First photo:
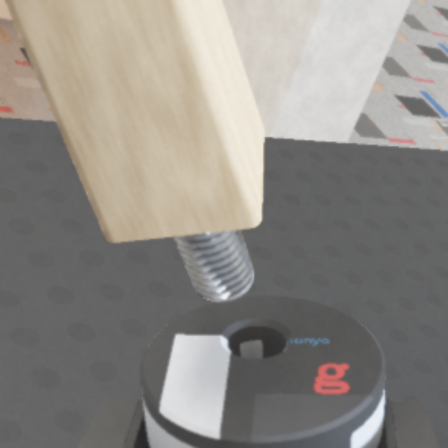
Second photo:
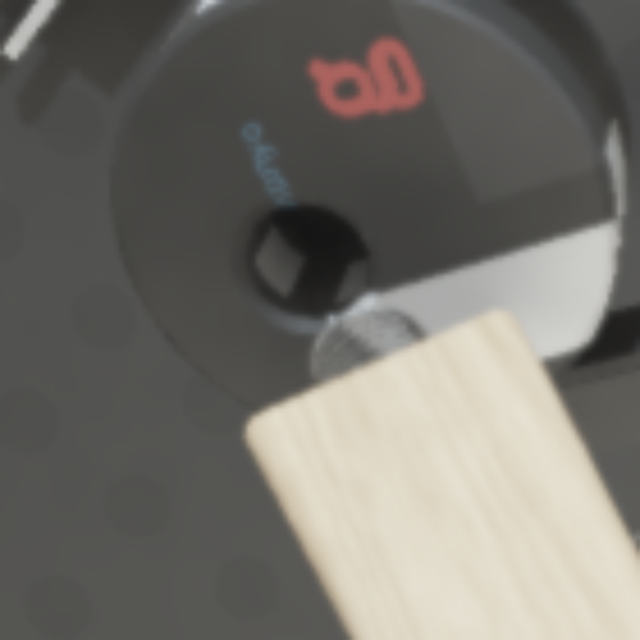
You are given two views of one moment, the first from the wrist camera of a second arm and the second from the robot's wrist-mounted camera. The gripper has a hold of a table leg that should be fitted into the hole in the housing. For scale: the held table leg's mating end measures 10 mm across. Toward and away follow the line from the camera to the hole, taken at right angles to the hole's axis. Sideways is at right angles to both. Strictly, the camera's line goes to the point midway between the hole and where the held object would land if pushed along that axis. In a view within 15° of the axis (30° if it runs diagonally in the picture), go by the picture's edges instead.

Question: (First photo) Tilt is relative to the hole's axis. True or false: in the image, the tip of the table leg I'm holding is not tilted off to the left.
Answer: True

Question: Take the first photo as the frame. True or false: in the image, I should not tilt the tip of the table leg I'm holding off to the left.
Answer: False

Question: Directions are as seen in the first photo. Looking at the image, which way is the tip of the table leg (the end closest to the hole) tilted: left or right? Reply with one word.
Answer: right

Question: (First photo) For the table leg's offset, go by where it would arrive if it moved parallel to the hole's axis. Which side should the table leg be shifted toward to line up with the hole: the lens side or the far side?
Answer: the far side

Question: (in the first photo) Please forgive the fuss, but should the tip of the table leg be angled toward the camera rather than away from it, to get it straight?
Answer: Yes

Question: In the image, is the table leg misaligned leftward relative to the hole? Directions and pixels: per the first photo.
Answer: Yes

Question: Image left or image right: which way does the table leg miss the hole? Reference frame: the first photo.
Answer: Image left

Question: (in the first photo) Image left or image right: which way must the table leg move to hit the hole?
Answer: Image right
